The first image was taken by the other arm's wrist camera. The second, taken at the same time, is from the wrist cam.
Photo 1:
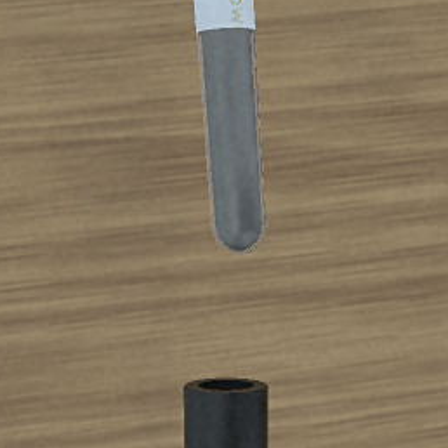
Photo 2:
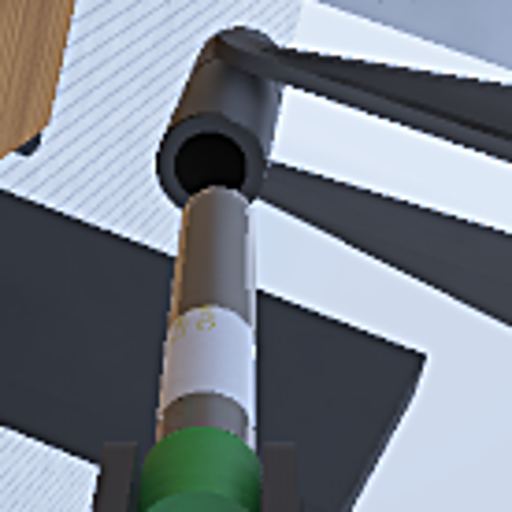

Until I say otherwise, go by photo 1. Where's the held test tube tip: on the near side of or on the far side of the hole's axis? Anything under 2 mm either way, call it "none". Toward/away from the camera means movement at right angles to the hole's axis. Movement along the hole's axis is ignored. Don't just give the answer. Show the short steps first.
Photo 1: tip at [240, 254], hole at [226, 384]
Photo 2: tip at [219, 210], hole at [210, 167]
Let g be the gap along the axis, d the offset away from photo 1's camera, and s the offset to the right in photo 1
s ≈ 3.2 mm
In photo 1 it looks 27.6 mm out along the axis: 0.98 g + 0.19 d = 27.6
In photo 2 it looks 3.2 mm across the axis (right is positive): -1.0 d + 0.03 s = 3.2
Solving: g = 28.8 mm, d = -3.1 mm
=> near side
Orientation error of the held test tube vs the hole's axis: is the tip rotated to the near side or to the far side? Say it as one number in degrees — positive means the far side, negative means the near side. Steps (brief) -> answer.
If it were straight, the held test tube would be seen about 88° from end-on
It's seen about 83° from end-on
Its back end leans 88 - 83 = 5° to the near side, so its tip points to the far side
=> 5
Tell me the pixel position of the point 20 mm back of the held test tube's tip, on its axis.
[234, 155]
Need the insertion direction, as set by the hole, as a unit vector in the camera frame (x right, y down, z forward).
[-0.01, 0.98, 0.19]
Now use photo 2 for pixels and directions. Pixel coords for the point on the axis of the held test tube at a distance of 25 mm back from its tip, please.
[214, 282]
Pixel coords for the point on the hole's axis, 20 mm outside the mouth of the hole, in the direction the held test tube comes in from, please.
[198, 204]
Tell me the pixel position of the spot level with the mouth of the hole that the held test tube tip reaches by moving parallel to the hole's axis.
[234, 156]
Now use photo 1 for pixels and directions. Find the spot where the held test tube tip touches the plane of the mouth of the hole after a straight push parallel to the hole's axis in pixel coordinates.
[240, 387]
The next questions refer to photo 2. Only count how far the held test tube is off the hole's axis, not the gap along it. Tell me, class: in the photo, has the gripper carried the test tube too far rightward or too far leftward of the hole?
It has carried it too far rightward.
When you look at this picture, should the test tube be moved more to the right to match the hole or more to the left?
left
